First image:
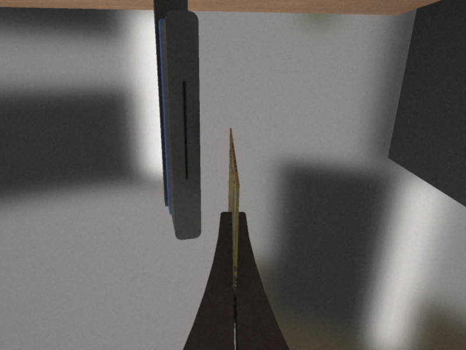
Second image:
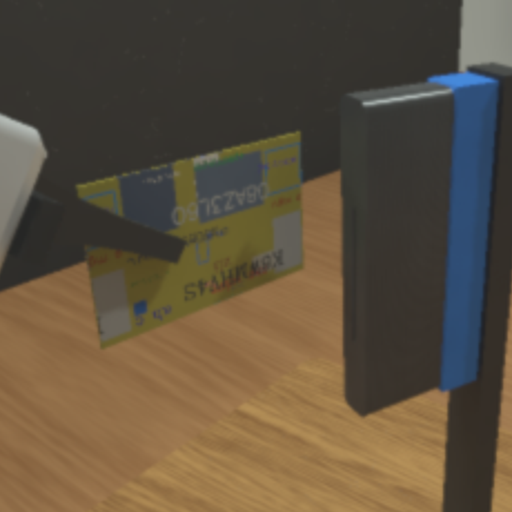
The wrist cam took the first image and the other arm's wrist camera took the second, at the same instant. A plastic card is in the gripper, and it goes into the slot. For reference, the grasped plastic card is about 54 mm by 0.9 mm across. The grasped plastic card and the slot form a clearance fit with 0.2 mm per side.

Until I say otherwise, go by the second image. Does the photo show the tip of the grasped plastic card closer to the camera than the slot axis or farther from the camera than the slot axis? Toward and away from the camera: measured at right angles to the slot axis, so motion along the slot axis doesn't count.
farther
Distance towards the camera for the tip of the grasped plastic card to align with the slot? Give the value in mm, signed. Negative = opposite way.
+10.6
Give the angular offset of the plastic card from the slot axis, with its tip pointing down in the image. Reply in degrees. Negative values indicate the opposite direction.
-5
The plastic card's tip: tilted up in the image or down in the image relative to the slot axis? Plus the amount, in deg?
up, 5°
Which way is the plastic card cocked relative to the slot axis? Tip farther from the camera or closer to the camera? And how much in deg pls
farther, 12°
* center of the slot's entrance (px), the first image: (185, 132)
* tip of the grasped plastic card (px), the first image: (229, 174)
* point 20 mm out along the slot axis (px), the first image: (190, 140)
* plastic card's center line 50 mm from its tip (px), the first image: (232, 213)
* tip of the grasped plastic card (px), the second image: (301, 203)
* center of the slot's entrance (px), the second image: (353, 277)
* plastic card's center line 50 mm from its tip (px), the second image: (189, 239)
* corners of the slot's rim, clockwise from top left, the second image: (352, 211), (353, 212), (354, 338), (353, 337)
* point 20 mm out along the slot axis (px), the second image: (306, 290)
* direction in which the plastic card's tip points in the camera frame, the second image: [0.67, -0.31, 0.67]
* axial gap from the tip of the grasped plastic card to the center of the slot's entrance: 8.0 mm
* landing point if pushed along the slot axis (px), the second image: (320, 199)
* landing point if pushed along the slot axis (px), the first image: (226, 170)
